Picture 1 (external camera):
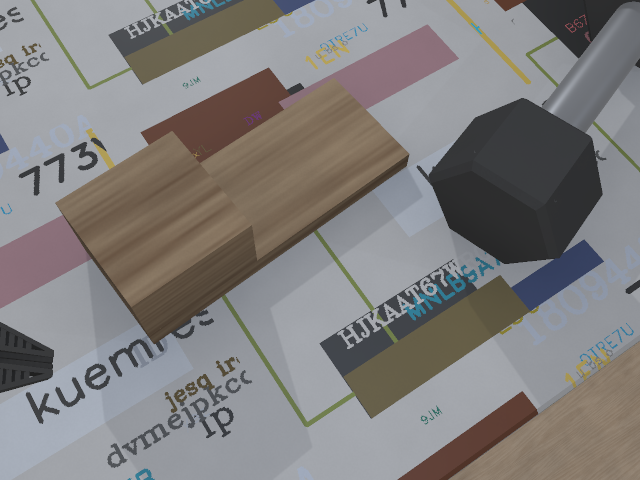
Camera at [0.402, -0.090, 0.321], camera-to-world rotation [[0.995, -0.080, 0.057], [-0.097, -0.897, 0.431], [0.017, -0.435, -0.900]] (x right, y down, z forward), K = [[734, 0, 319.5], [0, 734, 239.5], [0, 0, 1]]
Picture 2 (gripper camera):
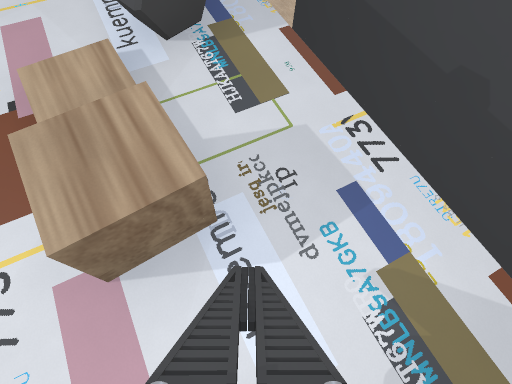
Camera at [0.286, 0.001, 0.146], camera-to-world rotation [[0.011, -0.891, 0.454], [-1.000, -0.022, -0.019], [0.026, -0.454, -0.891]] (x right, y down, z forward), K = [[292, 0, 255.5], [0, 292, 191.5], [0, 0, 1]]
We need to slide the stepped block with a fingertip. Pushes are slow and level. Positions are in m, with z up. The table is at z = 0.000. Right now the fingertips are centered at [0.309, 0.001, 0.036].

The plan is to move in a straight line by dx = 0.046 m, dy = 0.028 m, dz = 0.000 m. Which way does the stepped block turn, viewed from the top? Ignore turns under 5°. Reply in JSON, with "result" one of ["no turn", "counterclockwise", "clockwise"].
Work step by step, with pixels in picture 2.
The push goes from [248, 271] to [187, 163].
In picture 2, it goes mostly up.
The center of mass is at [114, 156]. Projected to the push's height, it's at [99, 135].
The push's line passes right of the center of mass.
Pushing up, right of the center of mass, turns it counterclockwise.
Answer: {"result": "counterclockwise"}

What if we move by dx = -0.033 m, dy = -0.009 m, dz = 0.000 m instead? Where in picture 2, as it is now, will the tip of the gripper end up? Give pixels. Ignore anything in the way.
[275, 375]

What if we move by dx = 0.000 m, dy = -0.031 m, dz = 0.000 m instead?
[330, 272]

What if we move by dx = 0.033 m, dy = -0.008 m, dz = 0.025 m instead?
[272, 159]
